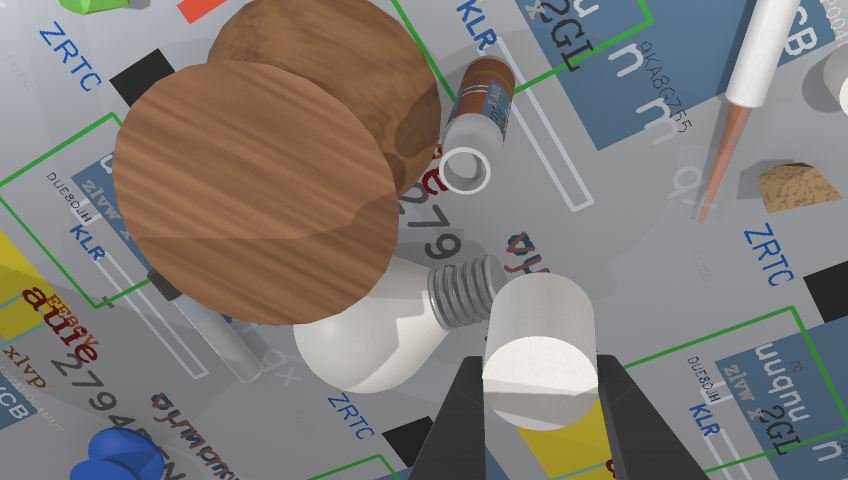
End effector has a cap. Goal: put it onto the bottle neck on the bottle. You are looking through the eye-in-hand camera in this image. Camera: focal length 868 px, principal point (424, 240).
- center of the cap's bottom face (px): (541, 316)
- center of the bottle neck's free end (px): (464, 171)
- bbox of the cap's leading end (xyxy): [491, 271, 593, 358]
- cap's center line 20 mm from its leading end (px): (539, 373)
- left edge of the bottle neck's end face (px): (438, 167)
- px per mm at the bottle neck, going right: 3.3
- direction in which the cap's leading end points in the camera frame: [0.14, -0.45, 0.88]
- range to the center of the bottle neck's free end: 26.4 cm
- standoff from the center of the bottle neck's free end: 88.0 mm
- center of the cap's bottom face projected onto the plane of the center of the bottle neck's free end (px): (554, 144)
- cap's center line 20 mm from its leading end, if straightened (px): (537, 377)
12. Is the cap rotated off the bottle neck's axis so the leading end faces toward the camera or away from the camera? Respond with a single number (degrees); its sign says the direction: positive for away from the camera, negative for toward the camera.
3.0
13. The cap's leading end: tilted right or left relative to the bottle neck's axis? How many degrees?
left, 0.7°
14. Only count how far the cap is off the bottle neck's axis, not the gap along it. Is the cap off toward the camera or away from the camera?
toward the camera
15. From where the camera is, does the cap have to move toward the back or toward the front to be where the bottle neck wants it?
back
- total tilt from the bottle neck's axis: 3.1°
